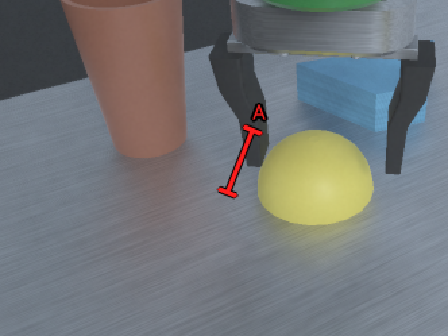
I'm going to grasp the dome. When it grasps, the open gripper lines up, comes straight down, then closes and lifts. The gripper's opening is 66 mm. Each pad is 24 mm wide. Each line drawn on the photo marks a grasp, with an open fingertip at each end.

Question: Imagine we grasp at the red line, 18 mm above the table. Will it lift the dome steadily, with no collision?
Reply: No.
